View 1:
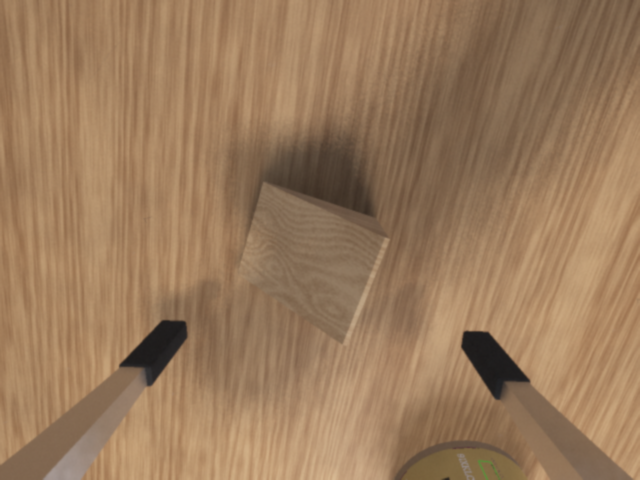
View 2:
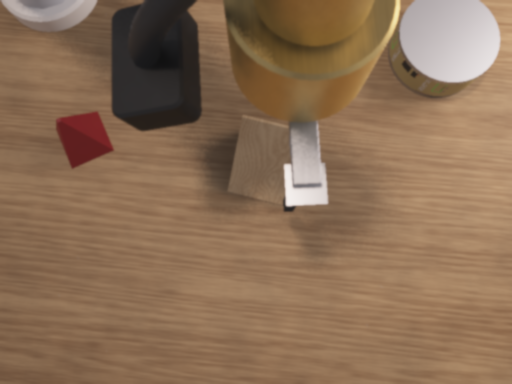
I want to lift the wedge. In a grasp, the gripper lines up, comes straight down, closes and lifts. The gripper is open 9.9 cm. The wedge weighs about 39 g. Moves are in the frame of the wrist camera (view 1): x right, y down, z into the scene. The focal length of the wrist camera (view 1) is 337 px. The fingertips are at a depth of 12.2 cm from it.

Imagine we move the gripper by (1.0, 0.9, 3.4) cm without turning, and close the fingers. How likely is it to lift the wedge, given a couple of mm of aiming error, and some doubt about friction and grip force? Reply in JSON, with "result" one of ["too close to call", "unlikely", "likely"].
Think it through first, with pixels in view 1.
Open fingertips: (238, 329) and (452, 336)
Their height above the table: 2.8 cm
Way in: clear.
The fingers overlap it by 1.2 cm from their tips.
They meet a corner or a slope.
That's too steep for friction to hold.
Answer: {"result": "unlikely"}

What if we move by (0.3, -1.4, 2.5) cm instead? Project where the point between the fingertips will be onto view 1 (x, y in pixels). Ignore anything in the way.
(329, 285)

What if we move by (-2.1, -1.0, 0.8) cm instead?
(269, 302)
